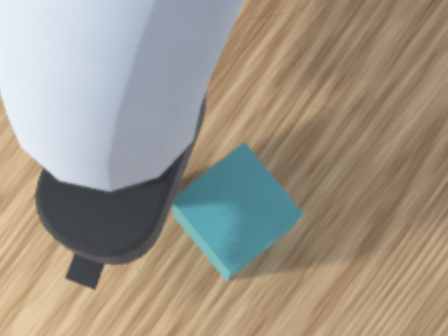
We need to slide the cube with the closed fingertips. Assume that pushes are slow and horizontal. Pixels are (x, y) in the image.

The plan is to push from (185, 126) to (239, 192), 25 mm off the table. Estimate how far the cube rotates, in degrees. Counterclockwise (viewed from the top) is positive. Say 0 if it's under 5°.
-10

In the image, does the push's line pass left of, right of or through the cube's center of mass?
Right of it

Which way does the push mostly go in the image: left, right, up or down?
down
